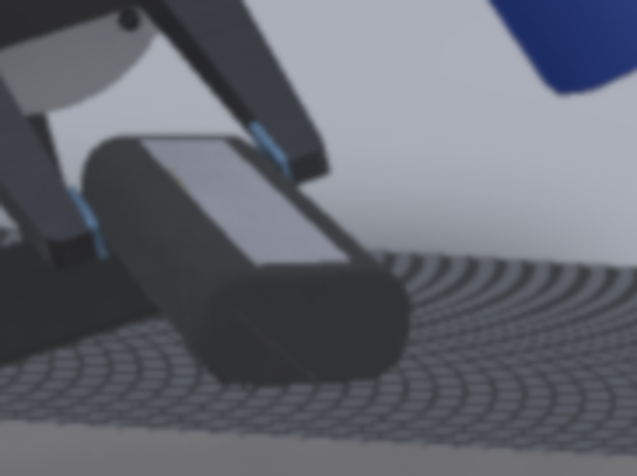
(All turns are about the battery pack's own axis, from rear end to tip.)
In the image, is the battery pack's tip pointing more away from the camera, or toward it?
toward
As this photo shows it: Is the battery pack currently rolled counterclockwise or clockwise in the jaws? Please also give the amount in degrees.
19° clockwise
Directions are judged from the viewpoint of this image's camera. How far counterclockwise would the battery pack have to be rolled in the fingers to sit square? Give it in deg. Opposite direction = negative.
19
